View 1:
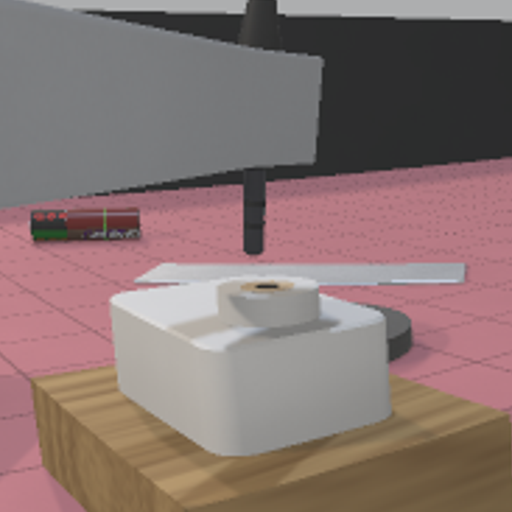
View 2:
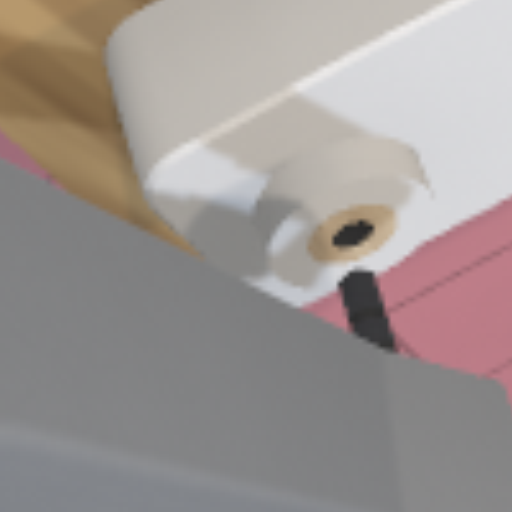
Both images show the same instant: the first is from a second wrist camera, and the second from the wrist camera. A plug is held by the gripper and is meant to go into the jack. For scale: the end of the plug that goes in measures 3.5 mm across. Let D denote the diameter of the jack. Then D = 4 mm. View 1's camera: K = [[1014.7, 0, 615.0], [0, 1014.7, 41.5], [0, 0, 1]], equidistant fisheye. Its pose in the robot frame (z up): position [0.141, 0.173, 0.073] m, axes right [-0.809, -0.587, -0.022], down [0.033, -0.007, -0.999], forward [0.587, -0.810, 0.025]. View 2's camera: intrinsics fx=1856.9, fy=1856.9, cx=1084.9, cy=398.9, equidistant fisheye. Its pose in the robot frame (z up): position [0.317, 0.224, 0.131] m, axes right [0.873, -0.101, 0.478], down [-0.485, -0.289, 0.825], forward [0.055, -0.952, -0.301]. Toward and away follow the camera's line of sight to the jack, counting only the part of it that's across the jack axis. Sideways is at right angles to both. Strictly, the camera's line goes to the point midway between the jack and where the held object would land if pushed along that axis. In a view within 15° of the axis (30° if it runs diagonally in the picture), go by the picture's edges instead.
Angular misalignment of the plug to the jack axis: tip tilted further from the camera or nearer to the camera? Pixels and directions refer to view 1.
Further

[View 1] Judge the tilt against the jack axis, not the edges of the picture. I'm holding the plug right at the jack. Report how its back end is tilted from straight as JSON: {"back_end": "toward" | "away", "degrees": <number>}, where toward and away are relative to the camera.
{"back_end": "toward", "degrees": 3}

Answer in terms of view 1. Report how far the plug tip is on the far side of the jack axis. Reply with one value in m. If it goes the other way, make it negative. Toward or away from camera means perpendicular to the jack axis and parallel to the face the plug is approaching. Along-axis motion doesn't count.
-0.0018

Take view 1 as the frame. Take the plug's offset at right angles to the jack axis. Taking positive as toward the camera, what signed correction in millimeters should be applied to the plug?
-1.8 mm

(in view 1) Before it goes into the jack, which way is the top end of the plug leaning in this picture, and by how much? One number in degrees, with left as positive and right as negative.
-4°

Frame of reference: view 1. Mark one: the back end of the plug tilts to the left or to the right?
right
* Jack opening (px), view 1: (267, 286)
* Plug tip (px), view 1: (253, 253)
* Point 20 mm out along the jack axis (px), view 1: (260, 161)
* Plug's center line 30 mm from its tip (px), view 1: (258, 61)
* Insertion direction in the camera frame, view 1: [0.02, 1.00, -0.02]
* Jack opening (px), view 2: (352, 234)
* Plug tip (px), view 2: (355, 276)
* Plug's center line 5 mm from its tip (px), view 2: (369, 324)
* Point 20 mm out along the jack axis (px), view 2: (424, 416)
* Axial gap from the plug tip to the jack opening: 0.0056 m
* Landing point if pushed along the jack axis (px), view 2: (336, 226)
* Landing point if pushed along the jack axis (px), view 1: (256, 289)
